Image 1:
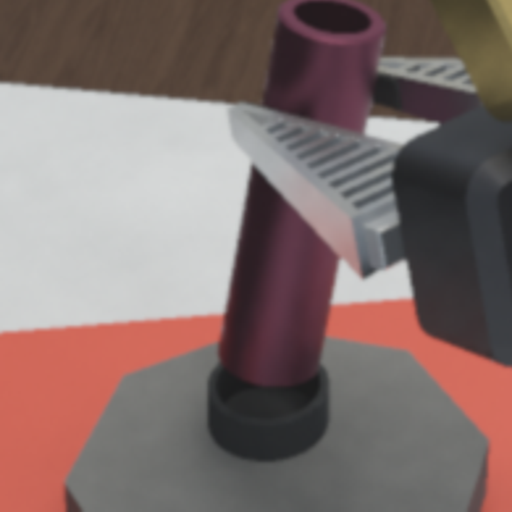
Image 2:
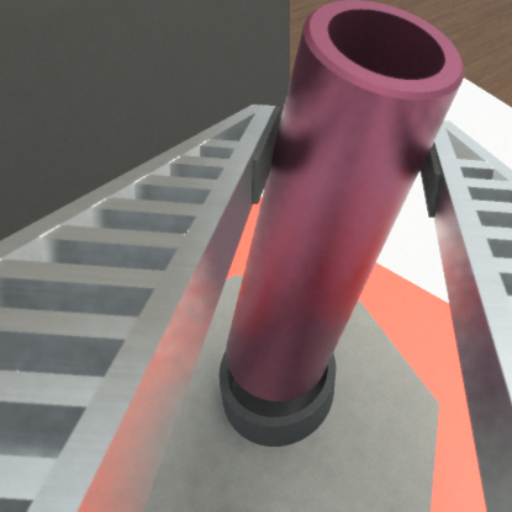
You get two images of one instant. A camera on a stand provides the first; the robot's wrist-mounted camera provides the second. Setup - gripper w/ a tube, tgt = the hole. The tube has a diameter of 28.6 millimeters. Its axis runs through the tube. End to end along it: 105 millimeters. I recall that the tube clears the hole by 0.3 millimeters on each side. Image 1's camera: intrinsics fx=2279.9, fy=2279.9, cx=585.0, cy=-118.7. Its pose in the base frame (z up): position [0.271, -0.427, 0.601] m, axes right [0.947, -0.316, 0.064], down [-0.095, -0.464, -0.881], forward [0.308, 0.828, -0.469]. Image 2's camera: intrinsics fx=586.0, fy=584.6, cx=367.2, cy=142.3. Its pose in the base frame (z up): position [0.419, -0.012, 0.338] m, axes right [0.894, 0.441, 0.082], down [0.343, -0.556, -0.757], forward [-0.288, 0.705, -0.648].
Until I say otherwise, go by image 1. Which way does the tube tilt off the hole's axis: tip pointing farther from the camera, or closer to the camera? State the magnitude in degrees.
7 degrees closer

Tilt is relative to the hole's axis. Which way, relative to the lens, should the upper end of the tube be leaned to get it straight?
Toward the lens

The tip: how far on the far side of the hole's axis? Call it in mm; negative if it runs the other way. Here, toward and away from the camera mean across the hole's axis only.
-0.2

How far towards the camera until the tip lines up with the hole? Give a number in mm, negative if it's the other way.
-0.2

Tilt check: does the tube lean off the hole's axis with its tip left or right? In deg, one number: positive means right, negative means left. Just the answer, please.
-9

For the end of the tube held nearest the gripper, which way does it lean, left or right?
right

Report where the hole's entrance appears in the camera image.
[268, 382]

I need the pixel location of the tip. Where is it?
[268, 356]

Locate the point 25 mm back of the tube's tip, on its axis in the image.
[283, 278]

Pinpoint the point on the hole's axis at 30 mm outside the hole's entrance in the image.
[268, 297]

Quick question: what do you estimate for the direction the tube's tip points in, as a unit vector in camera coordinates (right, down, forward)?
[-0.21, 0.92, 0.34]

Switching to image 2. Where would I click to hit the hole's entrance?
[278, 367]

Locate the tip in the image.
[277, 350]

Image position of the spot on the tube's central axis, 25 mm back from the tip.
[295, 301]

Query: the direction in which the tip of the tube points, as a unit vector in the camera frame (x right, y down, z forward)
[-0.27, 0.73, 0.63]

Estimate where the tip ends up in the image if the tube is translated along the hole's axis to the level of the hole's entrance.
[278, 368]

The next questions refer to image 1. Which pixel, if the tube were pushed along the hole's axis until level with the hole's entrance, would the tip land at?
[268, 383]

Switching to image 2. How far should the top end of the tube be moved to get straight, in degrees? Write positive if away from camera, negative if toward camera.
+2°

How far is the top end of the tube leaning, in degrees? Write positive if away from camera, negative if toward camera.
-2°
